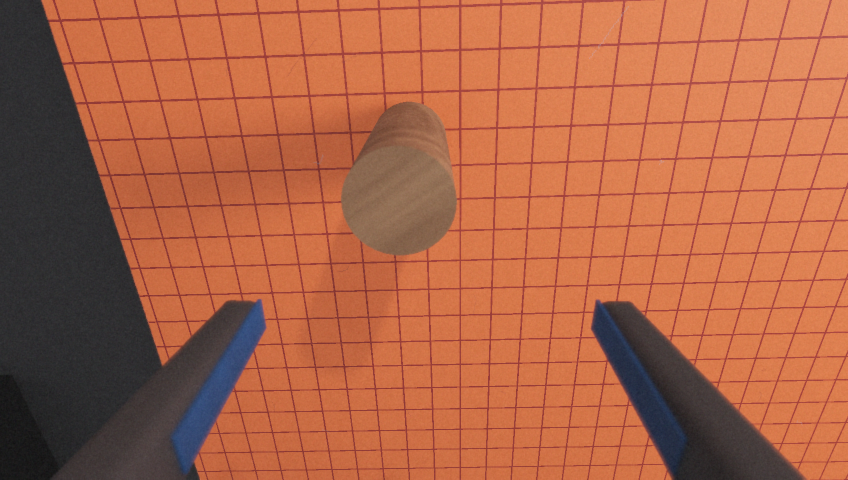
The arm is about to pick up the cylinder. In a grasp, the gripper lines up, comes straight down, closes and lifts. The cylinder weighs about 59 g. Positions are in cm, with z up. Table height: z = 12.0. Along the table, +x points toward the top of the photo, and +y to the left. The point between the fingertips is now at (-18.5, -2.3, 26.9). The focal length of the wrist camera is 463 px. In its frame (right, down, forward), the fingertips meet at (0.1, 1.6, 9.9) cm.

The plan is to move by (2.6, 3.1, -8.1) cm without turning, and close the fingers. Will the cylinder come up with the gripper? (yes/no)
no

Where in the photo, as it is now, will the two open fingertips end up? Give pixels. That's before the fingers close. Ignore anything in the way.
(238, 120) and (439, 120)

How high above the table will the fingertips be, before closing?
6.9 cm

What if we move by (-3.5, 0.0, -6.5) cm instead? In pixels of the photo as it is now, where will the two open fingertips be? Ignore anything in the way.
(334, 295) and (521, 296)

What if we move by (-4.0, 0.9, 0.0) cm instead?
(251, 449) and (532, 450)

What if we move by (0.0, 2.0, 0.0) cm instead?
(169, 312) and (497, 313)

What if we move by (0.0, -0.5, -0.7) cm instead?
(293, 296) and (603, 297)
